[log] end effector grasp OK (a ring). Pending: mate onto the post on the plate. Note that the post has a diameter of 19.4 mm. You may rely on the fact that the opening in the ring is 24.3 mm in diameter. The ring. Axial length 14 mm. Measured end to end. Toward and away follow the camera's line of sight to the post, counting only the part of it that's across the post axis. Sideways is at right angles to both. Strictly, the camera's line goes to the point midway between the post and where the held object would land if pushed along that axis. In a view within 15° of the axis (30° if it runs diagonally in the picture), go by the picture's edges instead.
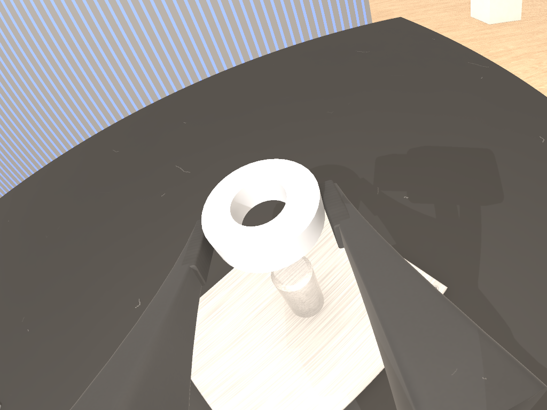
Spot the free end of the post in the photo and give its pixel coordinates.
x=290, y=270
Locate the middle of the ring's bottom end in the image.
x=267, y=221
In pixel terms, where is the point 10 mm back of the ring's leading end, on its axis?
x=260, y=207
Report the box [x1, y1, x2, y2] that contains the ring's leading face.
[214, 179, 324, 273]
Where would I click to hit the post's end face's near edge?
x=297, y=283
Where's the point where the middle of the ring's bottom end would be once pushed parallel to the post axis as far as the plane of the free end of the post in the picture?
x=277, y=241
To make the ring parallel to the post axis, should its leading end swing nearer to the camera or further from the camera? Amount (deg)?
0.0 degrees
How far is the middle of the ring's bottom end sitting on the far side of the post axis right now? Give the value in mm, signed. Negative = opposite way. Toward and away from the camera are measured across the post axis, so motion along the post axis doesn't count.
17.5
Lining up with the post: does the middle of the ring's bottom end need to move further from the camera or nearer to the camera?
Nearer
